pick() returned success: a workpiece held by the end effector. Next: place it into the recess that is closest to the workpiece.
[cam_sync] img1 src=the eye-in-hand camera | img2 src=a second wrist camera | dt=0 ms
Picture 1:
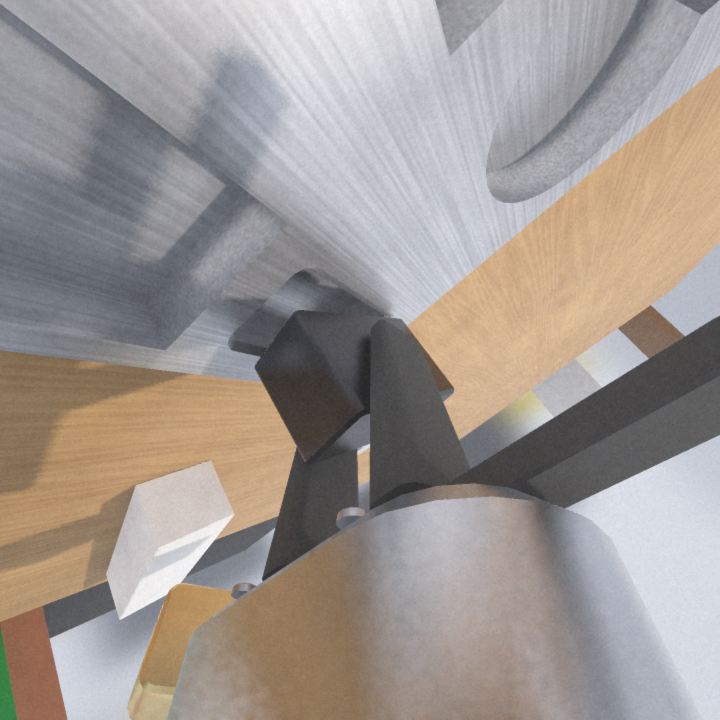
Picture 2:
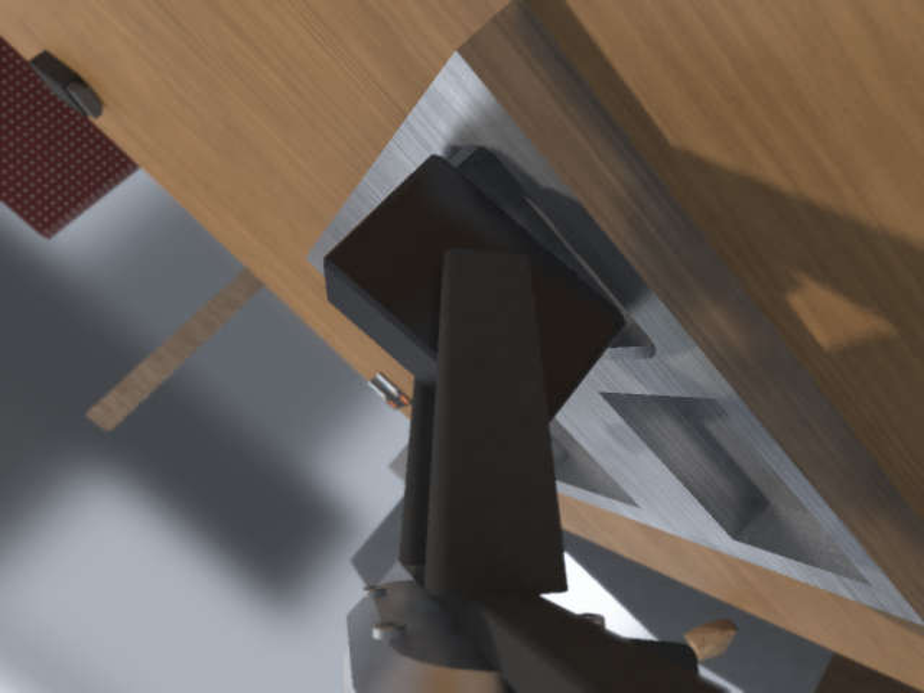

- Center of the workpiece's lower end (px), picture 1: [335, 339]
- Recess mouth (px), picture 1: [323, 330]
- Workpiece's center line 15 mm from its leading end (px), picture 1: [360, 377]
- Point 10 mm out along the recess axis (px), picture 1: [340, 356]
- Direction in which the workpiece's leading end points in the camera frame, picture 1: [-0.52, -0.77, 0.36]
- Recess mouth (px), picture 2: [537, 267]
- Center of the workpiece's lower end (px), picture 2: [516, 256]
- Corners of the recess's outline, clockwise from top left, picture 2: [430, 190], [480, 146], [654, 352], [578, 355]
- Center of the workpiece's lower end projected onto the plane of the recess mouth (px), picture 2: [521, 249]
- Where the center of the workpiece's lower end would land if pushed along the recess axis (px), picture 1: [332, 334]
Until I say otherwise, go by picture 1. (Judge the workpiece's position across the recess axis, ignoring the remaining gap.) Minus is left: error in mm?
1 mm
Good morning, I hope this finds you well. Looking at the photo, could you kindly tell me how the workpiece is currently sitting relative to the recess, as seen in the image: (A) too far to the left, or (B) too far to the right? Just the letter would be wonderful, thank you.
B
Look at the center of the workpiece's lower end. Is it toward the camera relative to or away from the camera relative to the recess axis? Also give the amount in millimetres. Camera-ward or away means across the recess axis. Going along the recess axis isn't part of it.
Away, 5 mm
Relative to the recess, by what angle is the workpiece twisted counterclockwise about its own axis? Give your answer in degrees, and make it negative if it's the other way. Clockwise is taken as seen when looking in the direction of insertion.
16
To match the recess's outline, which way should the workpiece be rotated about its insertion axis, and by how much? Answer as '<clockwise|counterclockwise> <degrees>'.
clockwise 16
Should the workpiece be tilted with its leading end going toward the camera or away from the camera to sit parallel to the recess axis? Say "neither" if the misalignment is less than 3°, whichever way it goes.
neither
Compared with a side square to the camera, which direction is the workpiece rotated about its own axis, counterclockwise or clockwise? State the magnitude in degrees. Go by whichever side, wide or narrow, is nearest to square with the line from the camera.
Counterclockwise, 33°
